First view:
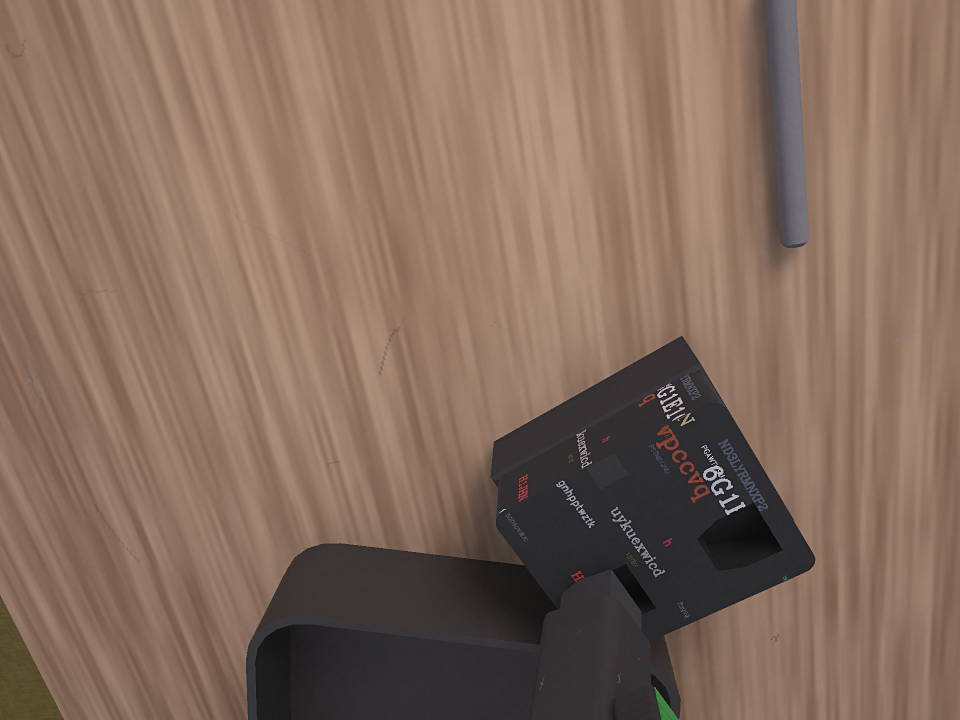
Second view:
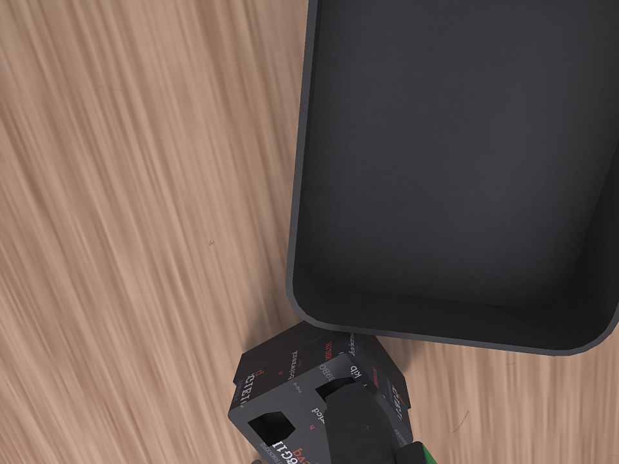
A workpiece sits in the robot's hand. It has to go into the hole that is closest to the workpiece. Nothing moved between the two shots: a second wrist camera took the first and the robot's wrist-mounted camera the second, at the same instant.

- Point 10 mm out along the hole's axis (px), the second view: (342, 414)
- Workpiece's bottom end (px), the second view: (351, 400)
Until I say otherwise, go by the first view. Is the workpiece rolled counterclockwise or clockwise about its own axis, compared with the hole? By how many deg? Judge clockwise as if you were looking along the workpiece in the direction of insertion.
0°
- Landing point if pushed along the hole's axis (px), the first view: (598, 594)
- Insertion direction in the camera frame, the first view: [0.07, -0.35, 0.93]
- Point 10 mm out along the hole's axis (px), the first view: (618, 631)
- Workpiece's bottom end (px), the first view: (599, 598)
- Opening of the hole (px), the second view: (341, 394)
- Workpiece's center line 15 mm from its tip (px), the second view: (359, 428)
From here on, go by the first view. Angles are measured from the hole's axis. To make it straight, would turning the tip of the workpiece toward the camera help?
No
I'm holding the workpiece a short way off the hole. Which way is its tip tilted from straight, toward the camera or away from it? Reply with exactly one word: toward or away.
toward
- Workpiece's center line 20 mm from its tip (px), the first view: (593, 673)
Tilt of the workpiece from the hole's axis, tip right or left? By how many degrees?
9° right
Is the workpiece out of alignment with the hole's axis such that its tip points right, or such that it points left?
Right
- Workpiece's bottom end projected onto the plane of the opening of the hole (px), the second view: (351, 397)
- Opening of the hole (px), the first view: (613, 599)
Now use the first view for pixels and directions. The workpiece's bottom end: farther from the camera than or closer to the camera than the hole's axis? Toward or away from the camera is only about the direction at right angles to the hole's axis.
Closer
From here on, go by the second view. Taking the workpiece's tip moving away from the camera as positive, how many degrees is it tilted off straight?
6°
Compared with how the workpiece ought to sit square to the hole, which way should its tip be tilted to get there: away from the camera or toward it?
Toward it
